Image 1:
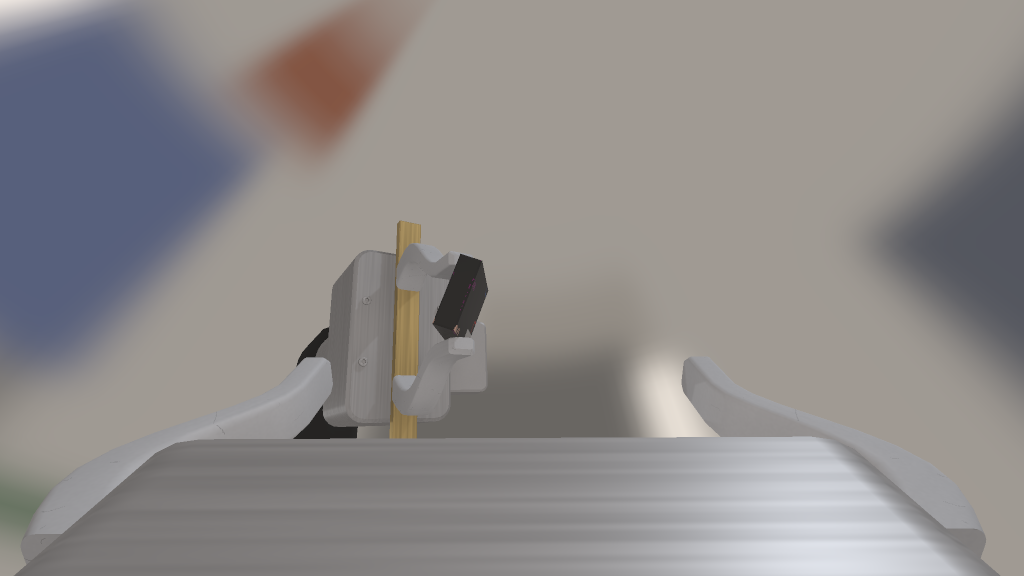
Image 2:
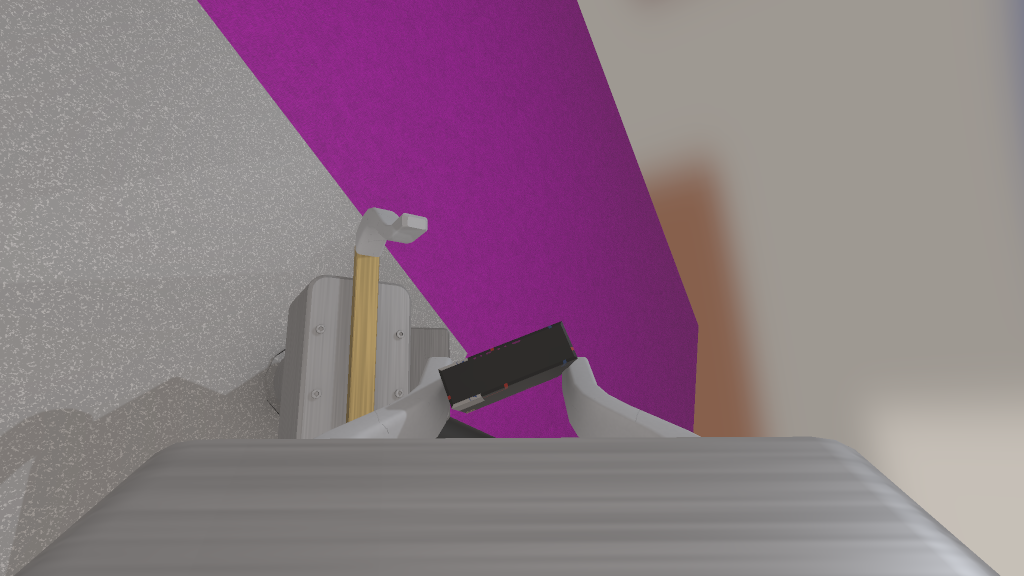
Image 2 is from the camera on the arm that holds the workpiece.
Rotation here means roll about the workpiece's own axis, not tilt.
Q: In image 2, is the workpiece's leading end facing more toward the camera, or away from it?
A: away
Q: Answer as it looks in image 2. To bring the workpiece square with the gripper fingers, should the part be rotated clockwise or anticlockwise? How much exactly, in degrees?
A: clockwise, 21°
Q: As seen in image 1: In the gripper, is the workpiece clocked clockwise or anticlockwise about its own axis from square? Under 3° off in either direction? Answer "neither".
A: clockwise
